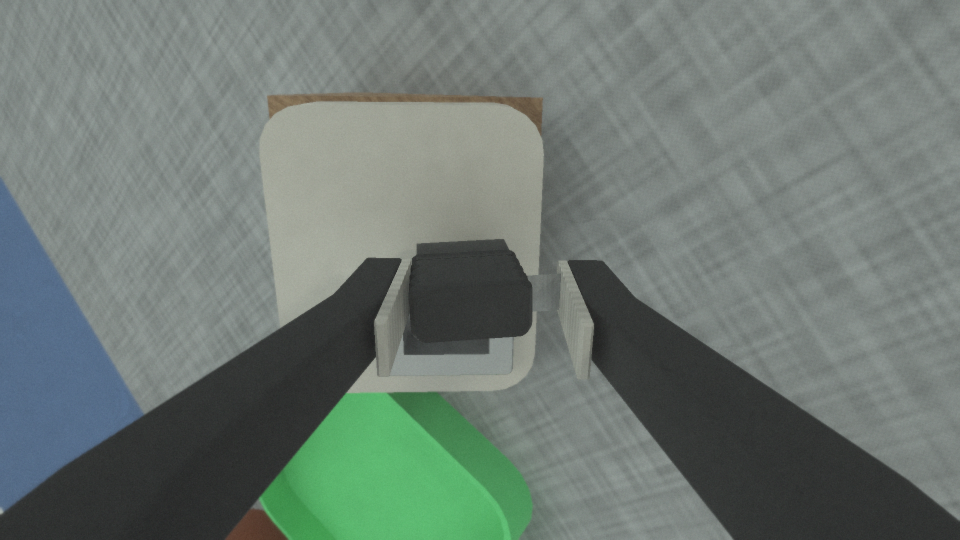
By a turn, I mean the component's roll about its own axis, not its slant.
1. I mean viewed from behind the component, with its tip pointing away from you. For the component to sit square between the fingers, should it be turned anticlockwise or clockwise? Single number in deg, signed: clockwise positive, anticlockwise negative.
2
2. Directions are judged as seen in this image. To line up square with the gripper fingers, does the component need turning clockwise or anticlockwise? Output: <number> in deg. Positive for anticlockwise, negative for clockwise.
-2
